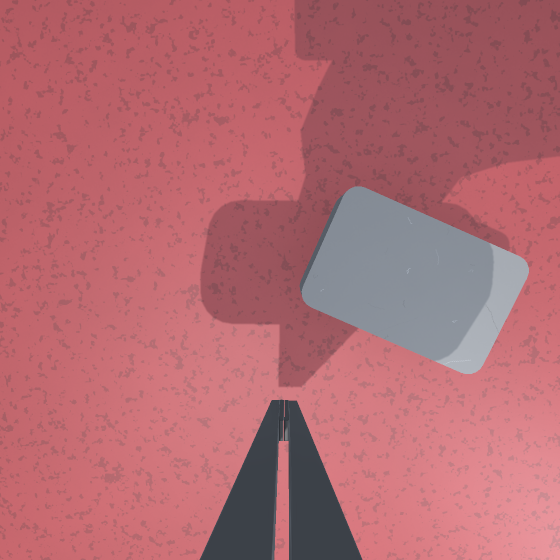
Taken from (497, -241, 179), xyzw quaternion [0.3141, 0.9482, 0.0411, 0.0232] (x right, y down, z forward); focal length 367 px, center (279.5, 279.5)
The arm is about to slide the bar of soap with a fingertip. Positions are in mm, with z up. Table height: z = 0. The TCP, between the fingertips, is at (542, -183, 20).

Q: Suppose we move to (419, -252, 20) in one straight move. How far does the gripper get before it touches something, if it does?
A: About 42 mm

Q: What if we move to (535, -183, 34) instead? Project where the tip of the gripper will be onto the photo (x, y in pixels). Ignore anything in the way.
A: (296, 415)

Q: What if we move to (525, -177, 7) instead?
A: (319, 387)

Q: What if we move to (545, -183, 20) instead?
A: (278, 413)

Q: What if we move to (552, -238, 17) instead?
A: (192, 325)
